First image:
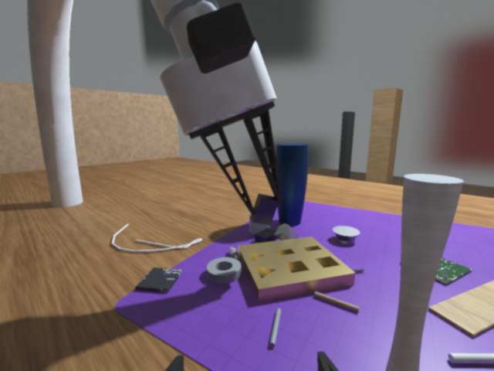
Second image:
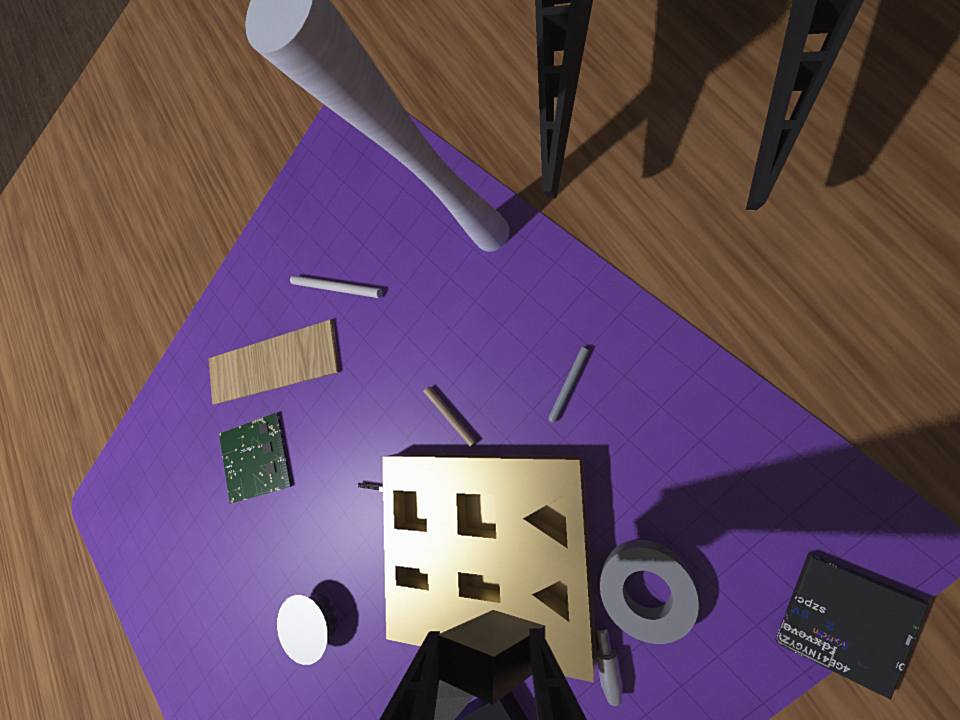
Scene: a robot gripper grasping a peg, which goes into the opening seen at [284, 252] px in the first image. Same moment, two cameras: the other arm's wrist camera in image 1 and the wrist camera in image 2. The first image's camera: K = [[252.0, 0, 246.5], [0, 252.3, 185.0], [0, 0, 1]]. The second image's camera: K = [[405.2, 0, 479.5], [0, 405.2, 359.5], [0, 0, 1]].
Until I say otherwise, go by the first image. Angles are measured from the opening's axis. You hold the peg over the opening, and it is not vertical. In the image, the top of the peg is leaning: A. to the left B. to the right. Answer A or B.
B
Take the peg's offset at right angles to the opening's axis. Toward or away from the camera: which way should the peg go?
Away from the camera
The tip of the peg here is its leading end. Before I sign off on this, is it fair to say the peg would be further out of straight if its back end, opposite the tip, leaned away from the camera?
No
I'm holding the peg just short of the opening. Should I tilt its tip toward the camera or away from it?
Toward the camera.
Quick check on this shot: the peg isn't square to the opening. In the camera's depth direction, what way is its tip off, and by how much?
Away from the camera, 4°
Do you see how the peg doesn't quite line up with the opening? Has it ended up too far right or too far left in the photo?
It's ended up too far left.
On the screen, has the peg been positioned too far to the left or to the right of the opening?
It has been positioned too far to the left.
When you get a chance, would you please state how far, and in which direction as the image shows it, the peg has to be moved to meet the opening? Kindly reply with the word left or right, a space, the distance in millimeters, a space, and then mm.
right 30 mm
